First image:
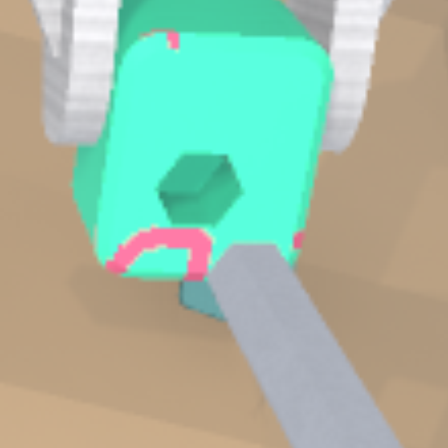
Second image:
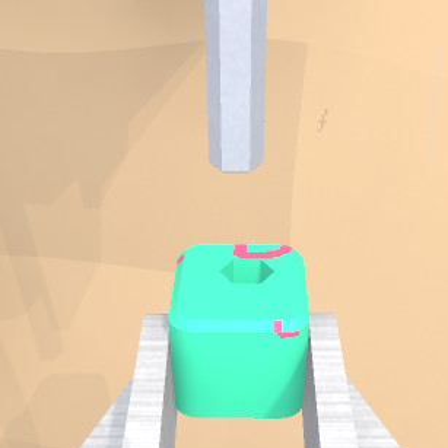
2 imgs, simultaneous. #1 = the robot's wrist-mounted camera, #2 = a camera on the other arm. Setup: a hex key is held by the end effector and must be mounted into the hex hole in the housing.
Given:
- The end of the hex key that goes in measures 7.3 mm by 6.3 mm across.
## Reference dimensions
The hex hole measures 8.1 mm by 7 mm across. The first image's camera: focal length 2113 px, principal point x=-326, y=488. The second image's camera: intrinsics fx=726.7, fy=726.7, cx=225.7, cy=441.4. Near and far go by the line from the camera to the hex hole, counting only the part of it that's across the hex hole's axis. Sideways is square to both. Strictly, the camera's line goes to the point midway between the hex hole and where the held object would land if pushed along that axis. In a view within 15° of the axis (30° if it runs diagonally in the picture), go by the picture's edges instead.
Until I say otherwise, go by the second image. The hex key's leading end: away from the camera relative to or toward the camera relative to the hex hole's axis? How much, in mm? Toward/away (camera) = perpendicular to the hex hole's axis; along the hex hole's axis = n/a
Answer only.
away, 2.3 mm
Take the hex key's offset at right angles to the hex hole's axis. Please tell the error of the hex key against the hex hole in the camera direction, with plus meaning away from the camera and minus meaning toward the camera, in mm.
+2.3 mm
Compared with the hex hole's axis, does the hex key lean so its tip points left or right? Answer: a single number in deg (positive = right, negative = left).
0
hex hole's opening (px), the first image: x=199, y=190
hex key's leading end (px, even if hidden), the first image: x=246, y=274
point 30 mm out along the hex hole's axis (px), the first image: x=274, y=323
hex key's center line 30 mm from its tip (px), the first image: x=336, y=431
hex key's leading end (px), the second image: x=236, y=165
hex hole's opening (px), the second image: x=246, y=271
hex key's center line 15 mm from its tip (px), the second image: x=235, y=40
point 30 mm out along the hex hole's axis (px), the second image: x=249, y=41
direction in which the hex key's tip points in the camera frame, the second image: [0.01, 0.74, 0.67]
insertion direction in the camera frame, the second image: [0.01, 0.74, 0.67]
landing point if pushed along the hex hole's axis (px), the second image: x=236, y=263
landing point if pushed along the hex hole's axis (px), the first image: x=212, y=213
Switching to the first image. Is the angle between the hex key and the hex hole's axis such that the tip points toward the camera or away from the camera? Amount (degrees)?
0°
